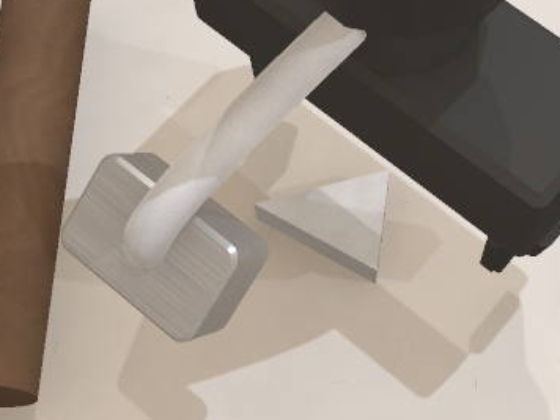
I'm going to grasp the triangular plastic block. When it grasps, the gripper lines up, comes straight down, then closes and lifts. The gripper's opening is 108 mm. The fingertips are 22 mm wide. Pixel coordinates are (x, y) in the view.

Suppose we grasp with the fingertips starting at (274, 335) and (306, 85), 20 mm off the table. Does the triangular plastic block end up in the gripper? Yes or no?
No
